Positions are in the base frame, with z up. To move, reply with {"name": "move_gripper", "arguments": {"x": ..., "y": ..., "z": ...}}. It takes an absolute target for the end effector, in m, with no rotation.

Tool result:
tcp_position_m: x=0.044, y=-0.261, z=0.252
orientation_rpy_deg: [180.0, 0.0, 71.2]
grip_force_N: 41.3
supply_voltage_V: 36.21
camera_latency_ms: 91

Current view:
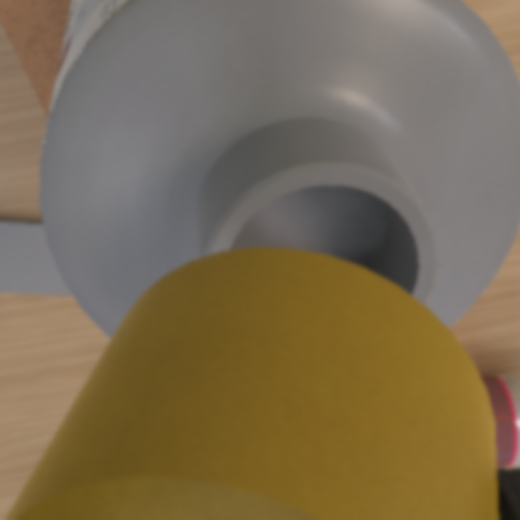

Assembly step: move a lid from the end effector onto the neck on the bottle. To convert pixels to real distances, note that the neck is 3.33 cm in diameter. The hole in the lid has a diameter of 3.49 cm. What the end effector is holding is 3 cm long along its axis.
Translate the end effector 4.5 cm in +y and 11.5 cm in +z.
{"name": "move_gripper", "arguments": {"x": 0.044, "y": -0.216, "z": 0.367}}
